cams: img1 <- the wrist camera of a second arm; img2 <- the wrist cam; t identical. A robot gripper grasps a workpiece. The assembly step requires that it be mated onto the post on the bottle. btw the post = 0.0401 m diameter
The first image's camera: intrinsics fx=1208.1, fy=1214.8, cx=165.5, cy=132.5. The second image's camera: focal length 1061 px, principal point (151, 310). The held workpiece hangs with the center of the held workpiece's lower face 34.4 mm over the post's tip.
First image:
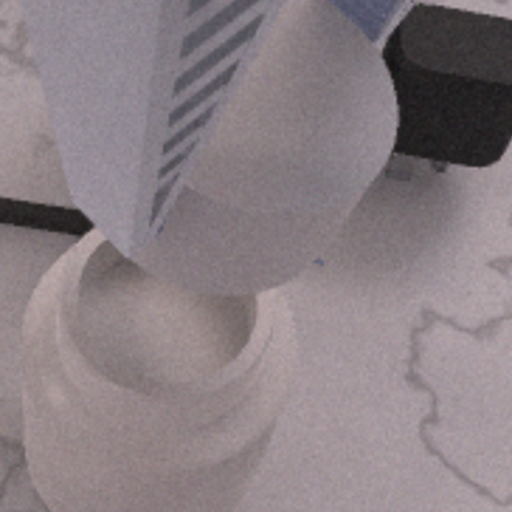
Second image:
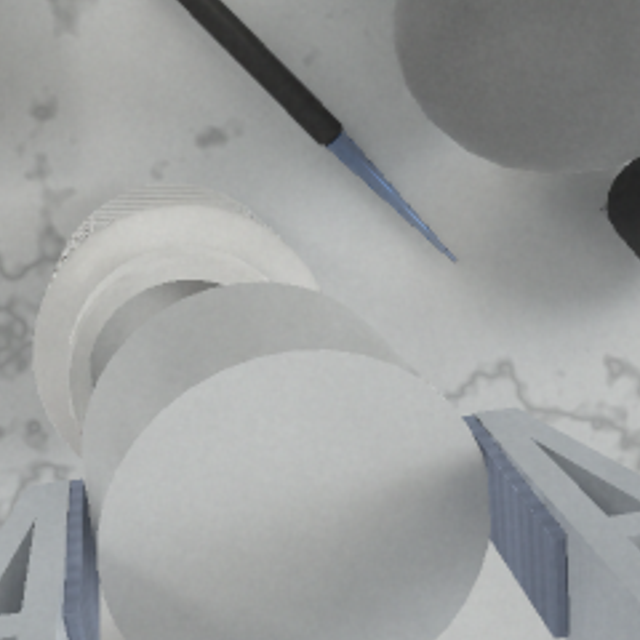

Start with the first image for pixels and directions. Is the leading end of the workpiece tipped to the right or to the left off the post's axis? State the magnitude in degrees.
left, 8.8°
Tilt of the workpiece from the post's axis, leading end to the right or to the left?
left
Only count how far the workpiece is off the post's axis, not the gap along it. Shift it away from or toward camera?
Toward
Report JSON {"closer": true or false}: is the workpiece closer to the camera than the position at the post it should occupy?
{"closer": false}
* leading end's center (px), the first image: (210, 173)
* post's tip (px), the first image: (167, 297)
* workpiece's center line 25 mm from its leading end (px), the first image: (256, 82)
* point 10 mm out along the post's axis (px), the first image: (172, 270)
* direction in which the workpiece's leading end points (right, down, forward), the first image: [-0.23, 0.54, 0.81]
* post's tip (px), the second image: (189, 380)
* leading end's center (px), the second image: (248, 441)
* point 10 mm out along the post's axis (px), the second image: (193, 397)
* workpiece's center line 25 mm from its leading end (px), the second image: (298, 539)
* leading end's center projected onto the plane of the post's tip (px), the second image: (224, 373)
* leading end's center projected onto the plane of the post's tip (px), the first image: (189, 277)
